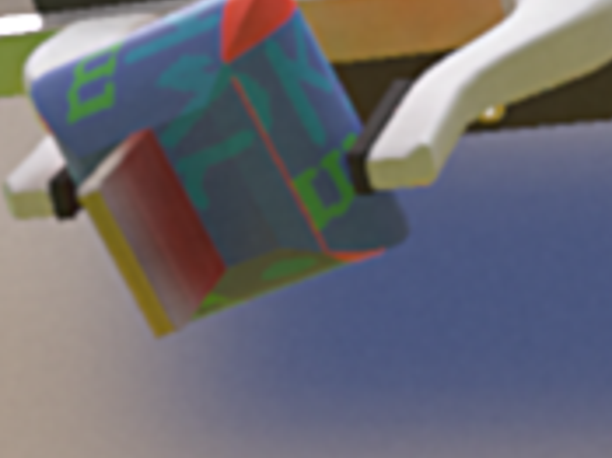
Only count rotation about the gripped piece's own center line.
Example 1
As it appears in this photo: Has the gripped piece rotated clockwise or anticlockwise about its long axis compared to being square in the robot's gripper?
anticlockwise
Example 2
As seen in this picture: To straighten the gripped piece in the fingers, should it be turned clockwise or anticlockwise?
clockwise
